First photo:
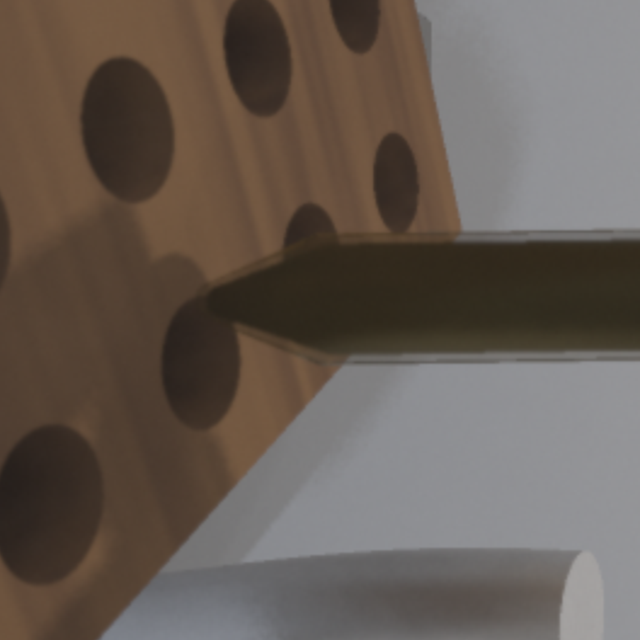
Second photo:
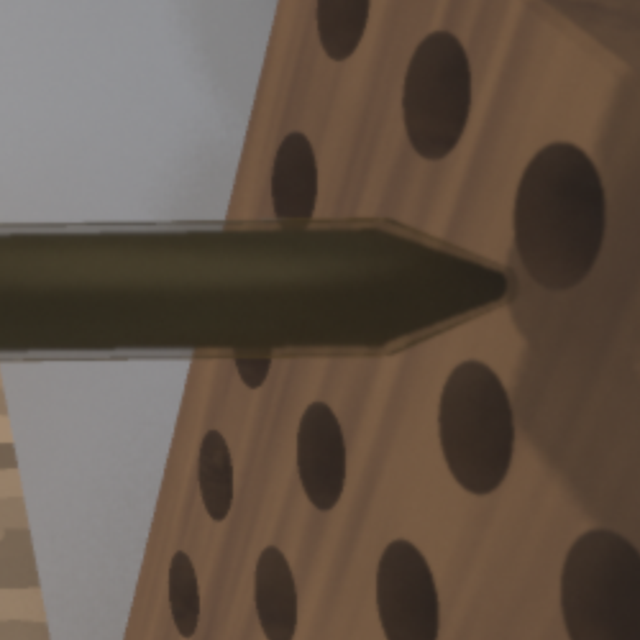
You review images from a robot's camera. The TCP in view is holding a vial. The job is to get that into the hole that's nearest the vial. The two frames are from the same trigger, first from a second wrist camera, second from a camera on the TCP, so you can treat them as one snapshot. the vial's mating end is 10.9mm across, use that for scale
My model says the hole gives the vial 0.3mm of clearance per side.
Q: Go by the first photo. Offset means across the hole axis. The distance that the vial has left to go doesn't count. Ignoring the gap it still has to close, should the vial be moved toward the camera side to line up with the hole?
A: No
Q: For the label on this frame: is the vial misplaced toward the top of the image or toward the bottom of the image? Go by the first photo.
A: Top
